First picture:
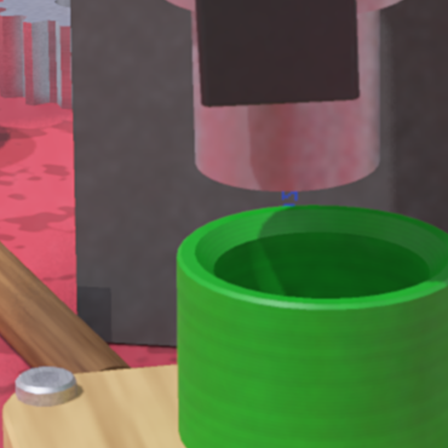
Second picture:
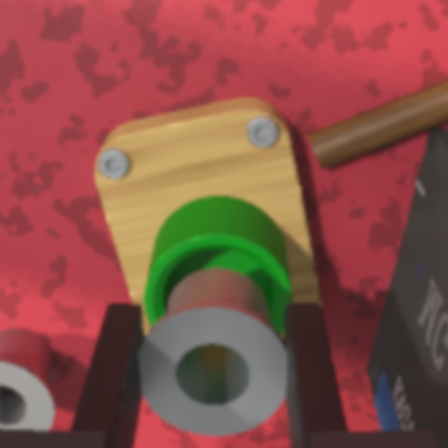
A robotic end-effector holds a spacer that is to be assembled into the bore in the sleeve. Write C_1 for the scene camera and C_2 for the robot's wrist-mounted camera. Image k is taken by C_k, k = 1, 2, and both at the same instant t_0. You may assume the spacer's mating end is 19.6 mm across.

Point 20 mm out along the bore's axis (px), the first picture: [325, 73]
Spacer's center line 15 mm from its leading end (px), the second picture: [214, 355]
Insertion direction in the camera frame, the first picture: [-0.02, 0.94, 0.34]
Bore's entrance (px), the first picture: [322, 251]
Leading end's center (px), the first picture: [287, 159]
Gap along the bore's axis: 10 mm
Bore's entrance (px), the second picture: [218, 303]
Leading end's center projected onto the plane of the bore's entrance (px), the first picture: [286, 251]
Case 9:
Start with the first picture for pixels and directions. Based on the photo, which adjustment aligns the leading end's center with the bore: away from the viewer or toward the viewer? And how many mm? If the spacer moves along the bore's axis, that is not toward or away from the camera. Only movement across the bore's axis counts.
0 mm
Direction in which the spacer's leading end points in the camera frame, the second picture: [0.01, -0.43, 0.90]
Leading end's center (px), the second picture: [217, 313]
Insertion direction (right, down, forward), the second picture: [-0.01, -0.45, 0.89]
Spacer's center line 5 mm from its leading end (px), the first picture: [287, 114]
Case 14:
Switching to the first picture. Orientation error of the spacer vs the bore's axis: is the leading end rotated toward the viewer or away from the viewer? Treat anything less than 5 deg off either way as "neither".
neither
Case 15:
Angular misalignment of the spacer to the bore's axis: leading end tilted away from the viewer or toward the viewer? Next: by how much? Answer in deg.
1 deg away
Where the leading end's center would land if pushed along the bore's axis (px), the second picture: [218, 287]
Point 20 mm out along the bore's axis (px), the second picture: [216, 357]
